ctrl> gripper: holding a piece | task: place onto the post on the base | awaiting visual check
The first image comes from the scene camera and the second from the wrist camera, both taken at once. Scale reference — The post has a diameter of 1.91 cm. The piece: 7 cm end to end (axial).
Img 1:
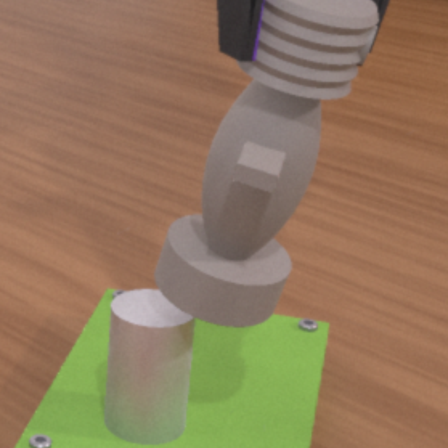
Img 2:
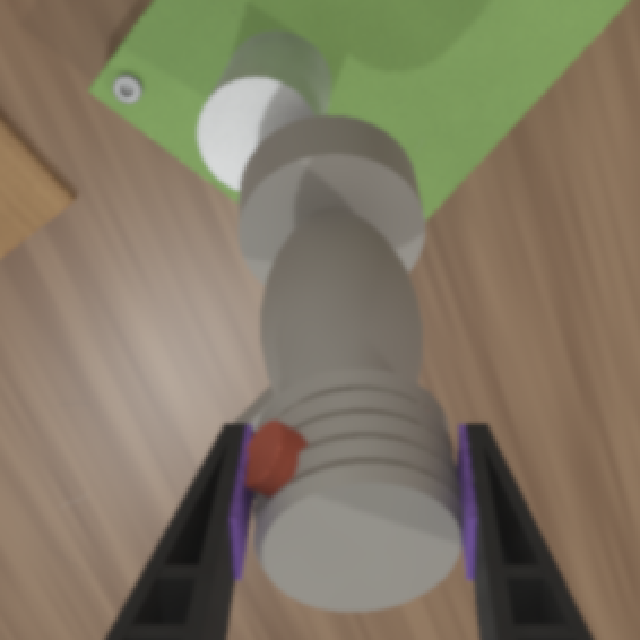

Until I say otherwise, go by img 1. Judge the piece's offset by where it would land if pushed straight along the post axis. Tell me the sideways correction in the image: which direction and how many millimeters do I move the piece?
Left, 13 mm
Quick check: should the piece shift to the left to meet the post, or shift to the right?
It should shift to the left.
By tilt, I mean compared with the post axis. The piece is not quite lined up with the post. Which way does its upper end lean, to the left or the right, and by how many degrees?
To the right, 12°
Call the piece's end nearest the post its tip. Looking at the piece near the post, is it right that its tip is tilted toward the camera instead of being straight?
No
